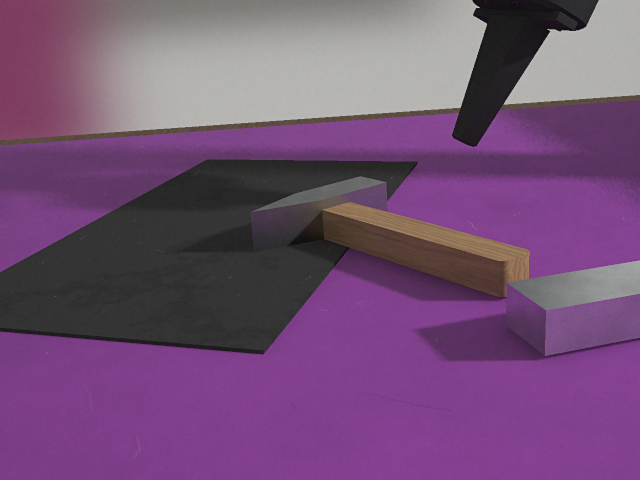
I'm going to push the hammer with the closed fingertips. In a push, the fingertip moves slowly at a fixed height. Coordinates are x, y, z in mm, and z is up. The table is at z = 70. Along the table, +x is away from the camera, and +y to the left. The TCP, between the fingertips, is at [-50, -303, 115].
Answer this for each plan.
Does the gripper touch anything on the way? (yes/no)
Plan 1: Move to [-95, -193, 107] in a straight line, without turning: no
